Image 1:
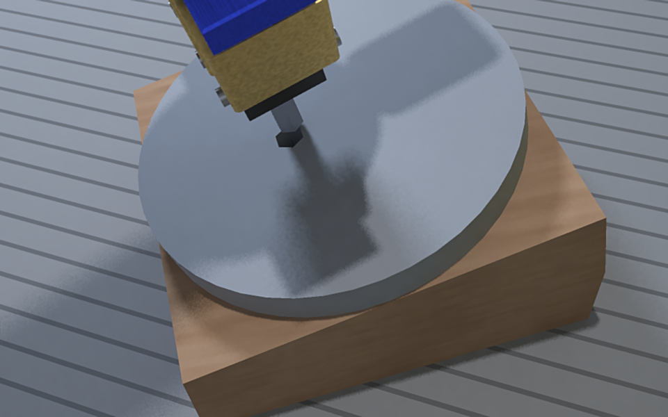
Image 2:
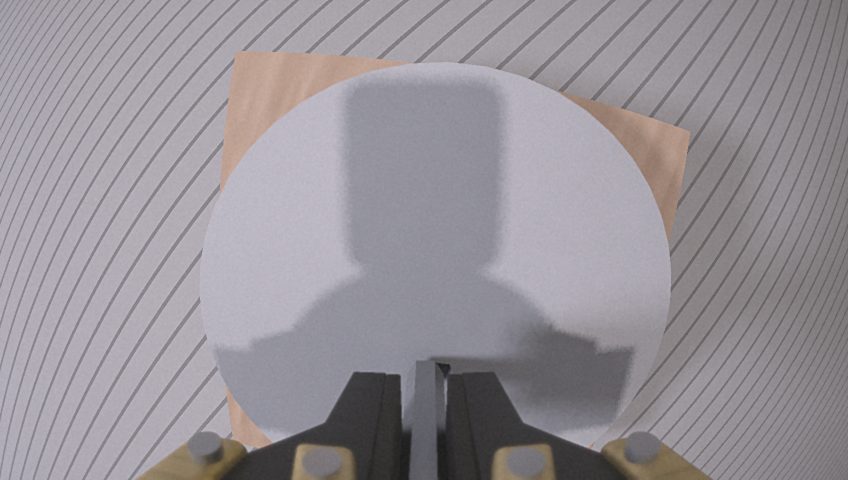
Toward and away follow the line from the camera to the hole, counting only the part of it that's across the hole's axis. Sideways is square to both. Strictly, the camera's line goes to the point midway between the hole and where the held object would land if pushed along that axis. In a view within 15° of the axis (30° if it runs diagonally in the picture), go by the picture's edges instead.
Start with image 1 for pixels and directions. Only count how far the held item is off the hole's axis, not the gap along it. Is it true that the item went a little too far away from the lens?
Yes

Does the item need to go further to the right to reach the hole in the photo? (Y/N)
N

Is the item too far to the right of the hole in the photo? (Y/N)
Y

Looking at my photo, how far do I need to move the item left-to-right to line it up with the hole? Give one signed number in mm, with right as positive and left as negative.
-2 mm

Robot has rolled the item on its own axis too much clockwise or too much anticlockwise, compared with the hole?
anticlockwise

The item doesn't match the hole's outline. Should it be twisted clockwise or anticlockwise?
clockwise
